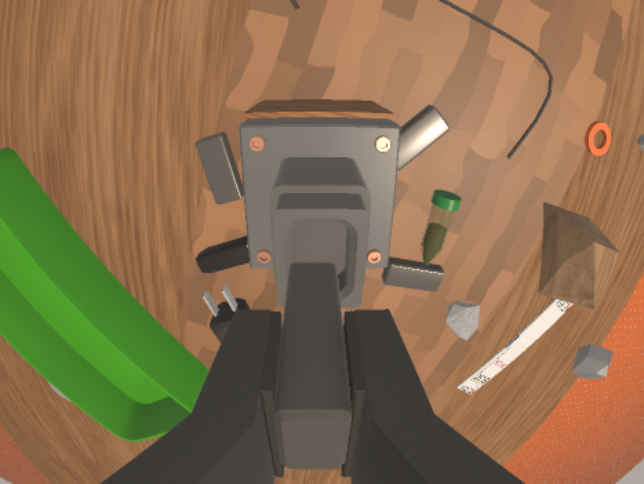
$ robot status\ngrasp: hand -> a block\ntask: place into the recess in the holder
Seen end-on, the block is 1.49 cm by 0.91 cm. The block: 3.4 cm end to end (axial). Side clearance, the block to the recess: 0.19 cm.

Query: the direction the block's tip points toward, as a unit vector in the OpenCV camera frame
[0.00, -0.45, 0.89]

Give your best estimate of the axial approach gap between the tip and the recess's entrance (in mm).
11.6

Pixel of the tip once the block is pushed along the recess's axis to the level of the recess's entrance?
[312, 262]

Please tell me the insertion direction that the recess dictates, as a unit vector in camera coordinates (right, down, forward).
[0.00, -0.45, 0.89]

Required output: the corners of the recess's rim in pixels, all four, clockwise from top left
[290, 224], [351, 224], [347, 296], [293, 296]

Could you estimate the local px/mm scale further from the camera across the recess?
3.8

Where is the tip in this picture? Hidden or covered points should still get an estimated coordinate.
[312, 292]

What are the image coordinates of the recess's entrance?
[320, 262]

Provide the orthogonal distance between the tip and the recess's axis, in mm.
1.8
